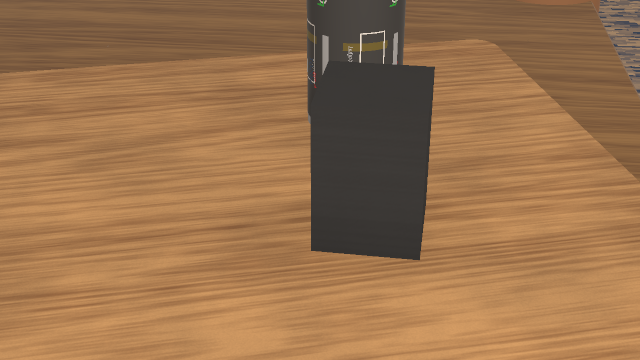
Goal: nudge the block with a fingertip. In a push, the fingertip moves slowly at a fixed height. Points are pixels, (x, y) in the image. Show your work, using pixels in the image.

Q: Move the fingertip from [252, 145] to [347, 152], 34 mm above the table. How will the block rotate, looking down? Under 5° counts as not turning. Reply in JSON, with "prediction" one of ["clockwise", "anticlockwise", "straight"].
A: Center of mass: [373, 158]
Looking along the push, its line passes 7 mm left of the center of mass.
Pushing on the left turns it clockwise.
Answer: {"prediction": "clockwise"}
